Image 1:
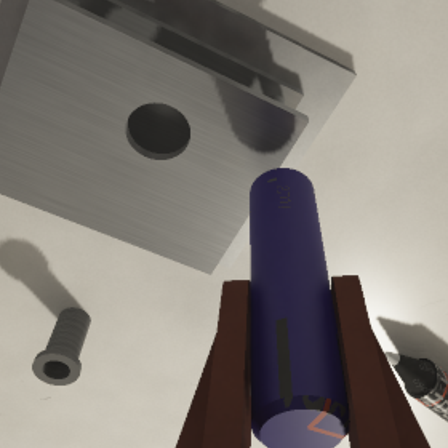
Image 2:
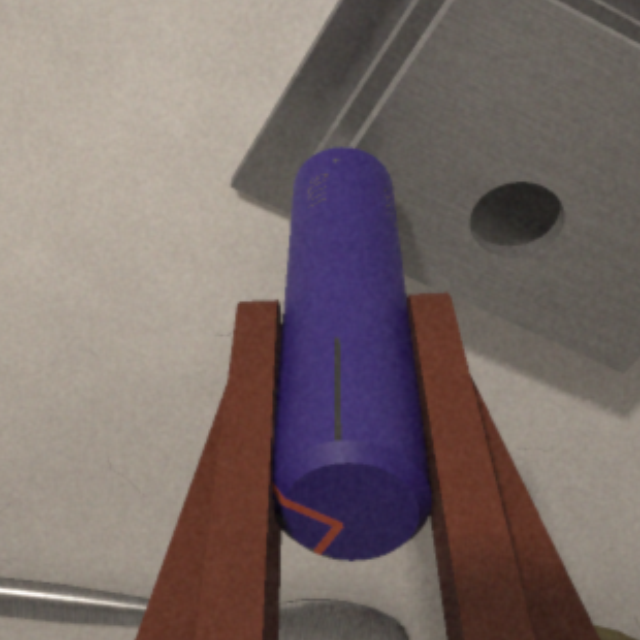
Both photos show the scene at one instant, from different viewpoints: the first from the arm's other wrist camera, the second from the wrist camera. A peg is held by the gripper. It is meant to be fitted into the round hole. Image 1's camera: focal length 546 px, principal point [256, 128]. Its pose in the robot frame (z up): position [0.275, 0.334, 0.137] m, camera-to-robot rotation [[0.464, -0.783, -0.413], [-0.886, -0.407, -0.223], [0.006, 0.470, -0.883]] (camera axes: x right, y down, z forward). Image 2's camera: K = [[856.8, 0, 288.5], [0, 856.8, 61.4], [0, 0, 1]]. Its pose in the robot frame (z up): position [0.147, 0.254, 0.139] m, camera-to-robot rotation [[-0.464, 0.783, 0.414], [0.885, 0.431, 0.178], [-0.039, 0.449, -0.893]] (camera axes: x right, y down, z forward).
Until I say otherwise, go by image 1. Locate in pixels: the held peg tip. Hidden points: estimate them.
[281, 190]
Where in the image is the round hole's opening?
[158, 132]
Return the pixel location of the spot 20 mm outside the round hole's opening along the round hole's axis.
[143, 177]
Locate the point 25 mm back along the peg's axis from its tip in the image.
[288, 268]
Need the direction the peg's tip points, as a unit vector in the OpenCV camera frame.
[-0.01, -0.53, 0.85]
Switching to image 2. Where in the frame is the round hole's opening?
[517, 220]
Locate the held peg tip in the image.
[342, 186]
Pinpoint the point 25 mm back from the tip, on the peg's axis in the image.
[345, 289]
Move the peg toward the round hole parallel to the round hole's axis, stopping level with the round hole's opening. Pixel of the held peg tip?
[342, 158]
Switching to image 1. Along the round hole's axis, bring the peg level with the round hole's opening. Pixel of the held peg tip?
[280, 172]
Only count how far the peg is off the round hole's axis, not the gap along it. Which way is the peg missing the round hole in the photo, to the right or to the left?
It's missing it to the right.
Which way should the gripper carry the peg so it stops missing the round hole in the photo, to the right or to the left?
It should carry it to the left.
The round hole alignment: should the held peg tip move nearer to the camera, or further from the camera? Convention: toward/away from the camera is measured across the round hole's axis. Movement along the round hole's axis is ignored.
Nearer
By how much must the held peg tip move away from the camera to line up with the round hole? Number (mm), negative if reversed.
-8.1
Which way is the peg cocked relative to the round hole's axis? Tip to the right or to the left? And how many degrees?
1 degree left
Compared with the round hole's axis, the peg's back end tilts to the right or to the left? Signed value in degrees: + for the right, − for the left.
1
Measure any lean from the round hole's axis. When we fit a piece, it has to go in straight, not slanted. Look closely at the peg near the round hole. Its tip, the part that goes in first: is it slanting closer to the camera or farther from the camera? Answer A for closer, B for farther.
A
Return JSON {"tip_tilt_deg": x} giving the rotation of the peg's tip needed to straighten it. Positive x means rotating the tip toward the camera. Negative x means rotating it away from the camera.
{"tip_tilt_deg": -4}
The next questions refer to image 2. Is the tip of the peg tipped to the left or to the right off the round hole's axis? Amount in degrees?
0 degrees
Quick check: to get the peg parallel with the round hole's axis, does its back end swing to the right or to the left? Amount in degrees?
0 degrees
